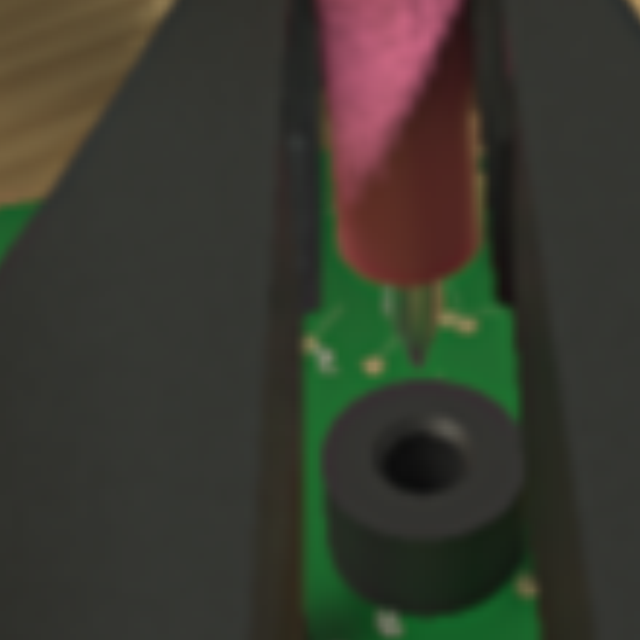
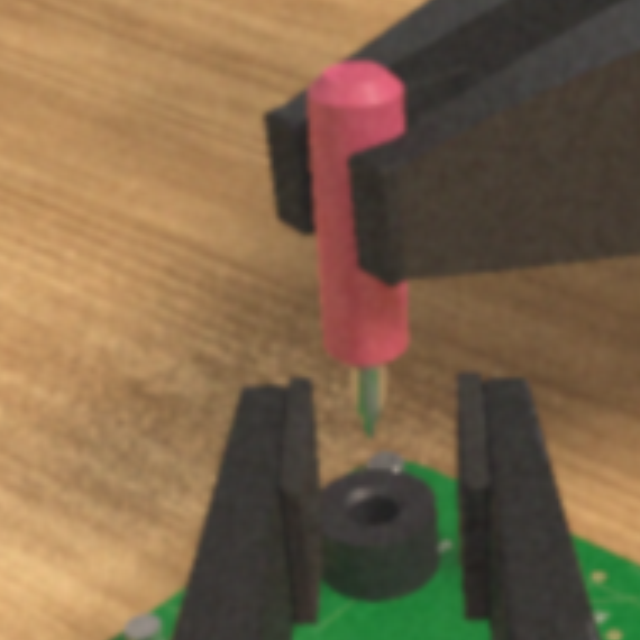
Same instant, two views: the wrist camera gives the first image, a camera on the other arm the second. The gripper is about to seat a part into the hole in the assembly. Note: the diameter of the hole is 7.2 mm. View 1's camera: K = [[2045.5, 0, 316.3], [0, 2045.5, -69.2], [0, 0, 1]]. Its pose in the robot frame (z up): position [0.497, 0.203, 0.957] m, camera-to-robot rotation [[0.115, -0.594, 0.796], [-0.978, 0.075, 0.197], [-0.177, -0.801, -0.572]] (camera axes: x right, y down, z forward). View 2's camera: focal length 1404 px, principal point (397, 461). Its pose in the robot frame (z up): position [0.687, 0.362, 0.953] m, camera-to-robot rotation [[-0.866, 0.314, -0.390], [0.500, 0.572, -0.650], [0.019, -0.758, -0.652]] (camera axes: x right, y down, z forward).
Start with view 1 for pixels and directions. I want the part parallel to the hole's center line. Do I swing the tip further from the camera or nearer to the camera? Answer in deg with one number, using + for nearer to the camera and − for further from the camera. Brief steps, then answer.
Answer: If it were straight, the part would be seen about 44° from end-on
It's seen about 41° from end-on
Its tail end leans 44 - 41 = 3° nearer to the camera, so its tip points further from the camera
Answer: +3
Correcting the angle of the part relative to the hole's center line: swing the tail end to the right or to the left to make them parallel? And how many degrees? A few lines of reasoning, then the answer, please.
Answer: Tip at (418, 366)
30 mm back along its center line: (400, 98)
If it were straight, that would be at (407, 85)
The difference has a component of 7.6 px to the left
At about 13.26 px/mm, that's 7.6 / 13.26 = 0.6 mm
Its tail end leans asin(0.6 / 30) = 1° that way, so its tip points to the right
Answer: 1 degree right
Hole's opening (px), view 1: (423, 454)
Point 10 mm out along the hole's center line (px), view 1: (420, 374)
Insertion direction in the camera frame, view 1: [0.06, 0.83, 0.56]
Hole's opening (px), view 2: (373, 505)
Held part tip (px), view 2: (370, 438)
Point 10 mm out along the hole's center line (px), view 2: (367, 448)
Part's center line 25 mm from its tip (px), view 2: (363, 278)
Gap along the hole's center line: 11.5 mm
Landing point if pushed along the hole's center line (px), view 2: (377, 504)
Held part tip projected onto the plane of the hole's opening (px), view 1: (422, 459)
